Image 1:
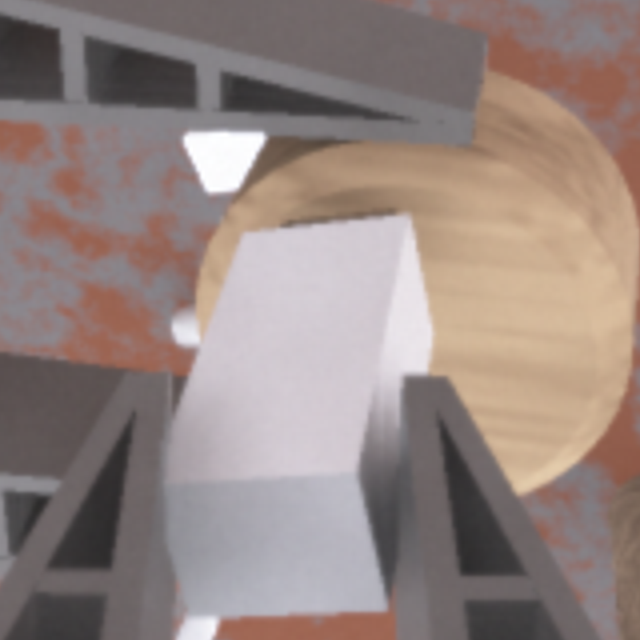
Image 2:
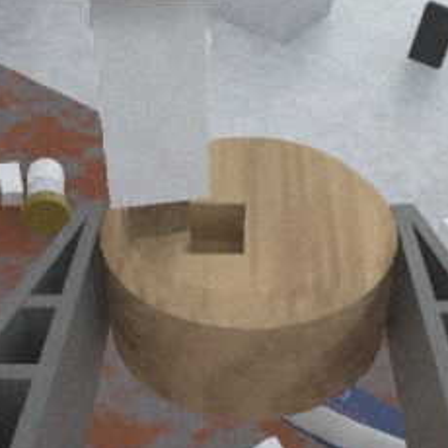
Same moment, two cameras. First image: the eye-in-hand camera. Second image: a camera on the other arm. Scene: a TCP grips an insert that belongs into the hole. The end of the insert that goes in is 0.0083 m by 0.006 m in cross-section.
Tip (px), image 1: (348, 246)
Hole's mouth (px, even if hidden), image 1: (348, 308)
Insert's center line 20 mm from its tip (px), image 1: (306, 408)
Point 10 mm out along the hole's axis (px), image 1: (321, 384)
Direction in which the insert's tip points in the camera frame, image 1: [0.20, -0.53, 0.82]
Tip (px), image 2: (157, 215)
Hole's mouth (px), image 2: (215, 227)
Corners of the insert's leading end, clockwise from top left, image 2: (129, 199), (177, 193), (187, 232), (135, 238)
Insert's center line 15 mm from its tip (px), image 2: (148, 84)
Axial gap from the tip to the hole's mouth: 1 mm
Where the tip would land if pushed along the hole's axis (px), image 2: (158, 226)
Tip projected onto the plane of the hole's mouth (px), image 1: (352, 236)
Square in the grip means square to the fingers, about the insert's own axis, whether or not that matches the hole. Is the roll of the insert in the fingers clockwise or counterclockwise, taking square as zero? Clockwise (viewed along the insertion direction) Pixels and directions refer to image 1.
Counterclockwise
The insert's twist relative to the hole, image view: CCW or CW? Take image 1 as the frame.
CCW
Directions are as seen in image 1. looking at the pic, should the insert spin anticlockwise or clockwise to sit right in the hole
clockwise
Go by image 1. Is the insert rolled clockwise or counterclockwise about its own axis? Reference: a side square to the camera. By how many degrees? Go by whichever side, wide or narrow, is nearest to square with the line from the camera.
24° counterclockwise
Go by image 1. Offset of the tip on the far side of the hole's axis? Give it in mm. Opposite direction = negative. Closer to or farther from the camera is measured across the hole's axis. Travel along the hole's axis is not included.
-6
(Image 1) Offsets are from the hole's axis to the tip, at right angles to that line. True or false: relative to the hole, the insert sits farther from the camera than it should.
False
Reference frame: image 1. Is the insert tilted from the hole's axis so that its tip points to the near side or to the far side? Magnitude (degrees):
1° to the far side
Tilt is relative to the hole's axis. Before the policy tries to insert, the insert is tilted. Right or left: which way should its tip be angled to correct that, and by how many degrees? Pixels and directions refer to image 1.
Right, 3 degrees
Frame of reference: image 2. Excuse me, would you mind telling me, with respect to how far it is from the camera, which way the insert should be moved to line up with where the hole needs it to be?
Nearer the camera
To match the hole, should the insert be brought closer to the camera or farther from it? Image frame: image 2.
Closer
